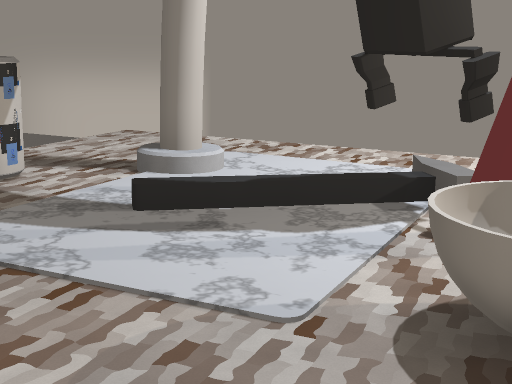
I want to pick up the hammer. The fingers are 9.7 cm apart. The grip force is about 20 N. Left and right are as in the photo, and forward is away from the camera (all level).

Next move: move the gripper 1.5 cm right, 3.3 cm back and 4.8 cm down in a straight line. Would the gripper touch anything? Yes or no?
Yes
